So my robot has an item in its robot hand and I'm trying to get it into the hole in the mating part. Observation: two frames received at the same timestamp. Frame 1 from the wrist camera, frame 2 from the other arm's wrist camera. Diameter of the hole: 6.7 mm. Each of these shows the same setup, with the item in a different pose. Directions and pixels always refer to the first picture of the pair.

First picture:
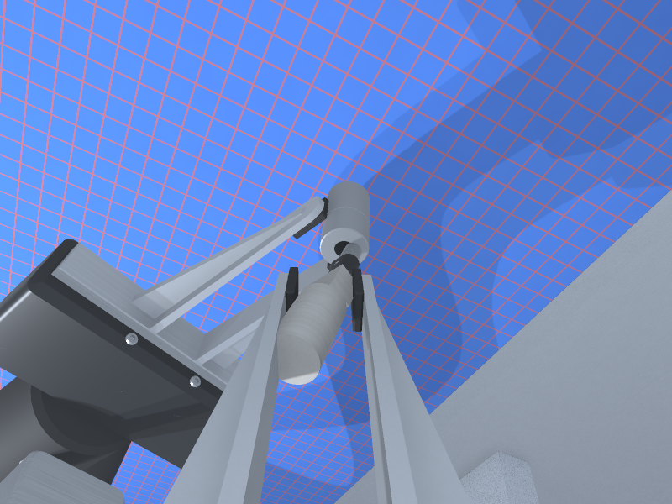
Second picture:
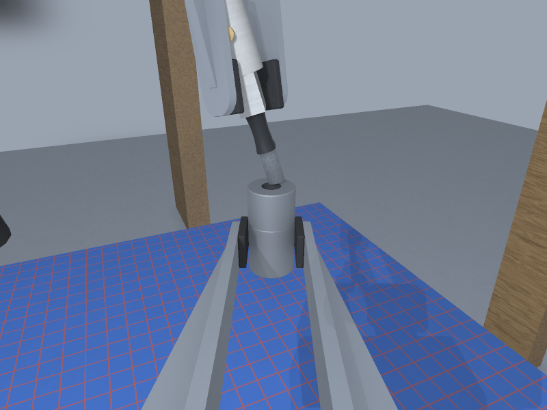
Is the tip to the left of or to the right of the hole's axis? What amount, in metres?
right, 0.003 m

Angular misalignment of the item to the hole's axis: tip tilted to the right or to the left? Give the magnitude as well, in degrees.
right, 12°
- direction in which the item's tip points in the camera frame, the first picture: [0.26, -0.40, 0.88]

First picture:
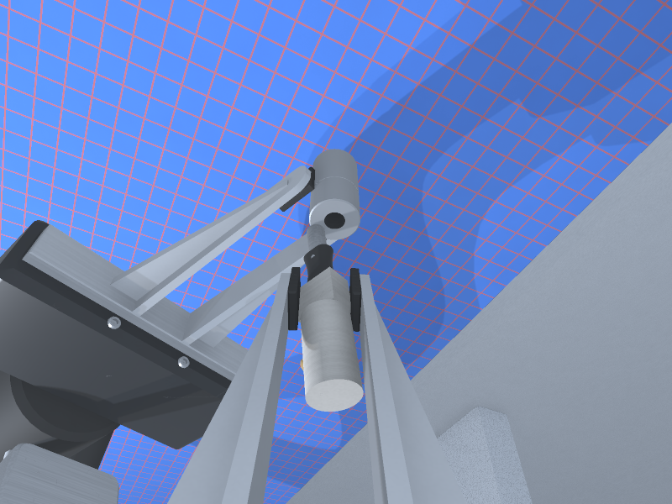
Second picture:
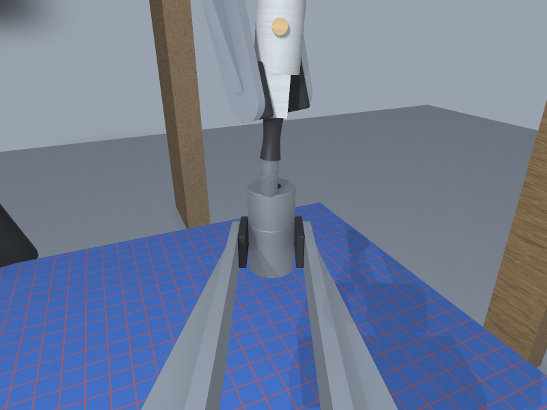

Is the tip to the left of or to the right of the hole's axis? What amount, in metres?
left, 0.006 m

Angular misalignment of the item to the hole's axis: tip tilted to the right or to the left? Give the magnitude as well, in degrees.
left, 6°
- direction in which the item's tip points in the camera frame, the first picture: [-0.10, -0.66, 0.75]

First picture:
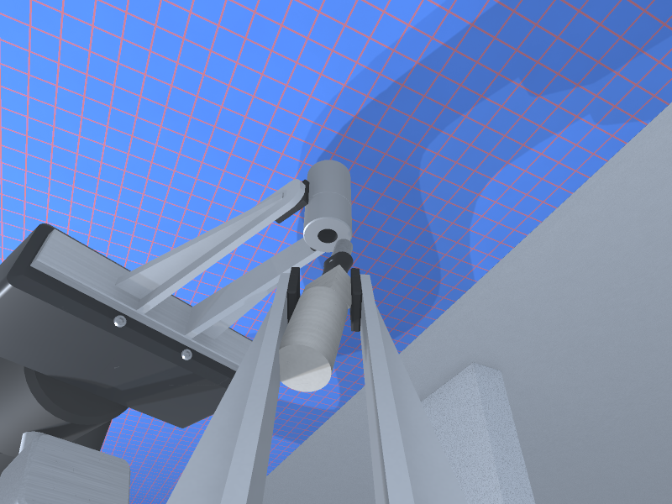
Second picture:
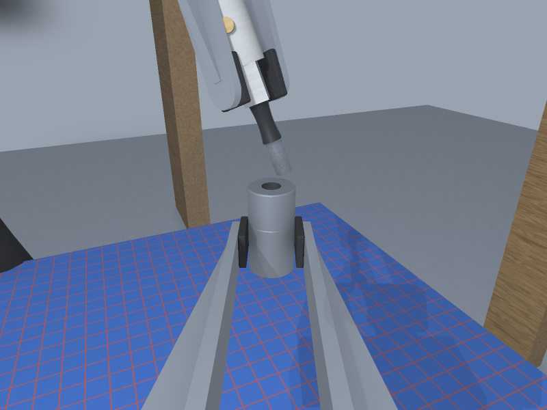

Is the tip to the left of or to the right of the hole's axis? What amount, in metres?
right, 0.006 m

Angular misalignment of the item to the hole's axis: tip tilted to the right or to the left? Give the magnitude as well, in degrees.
right, 10°
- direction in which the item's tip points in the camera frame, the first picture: [0.17, -0.45, 0.87]

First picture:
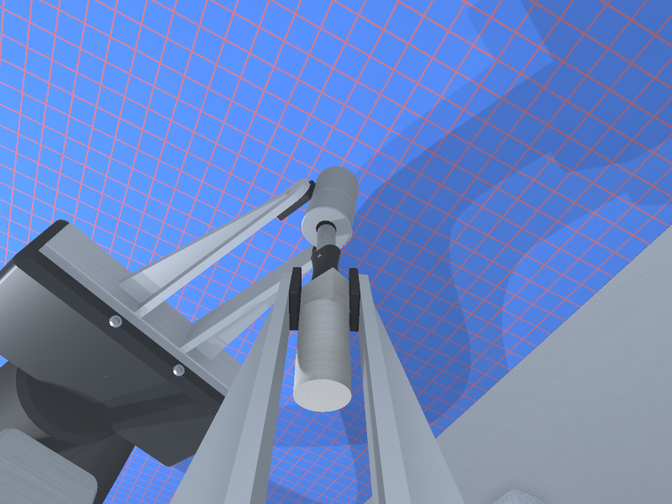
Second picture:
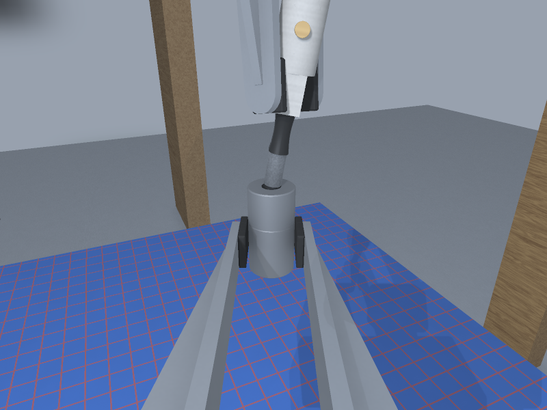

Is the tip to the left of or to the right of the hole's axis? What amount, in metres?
0.000 m

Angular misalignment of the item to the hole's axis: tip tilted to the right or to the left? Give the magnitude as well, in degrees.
left, 8°
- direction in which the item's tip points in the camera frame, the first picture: [0.00, -0.66, 0.76]
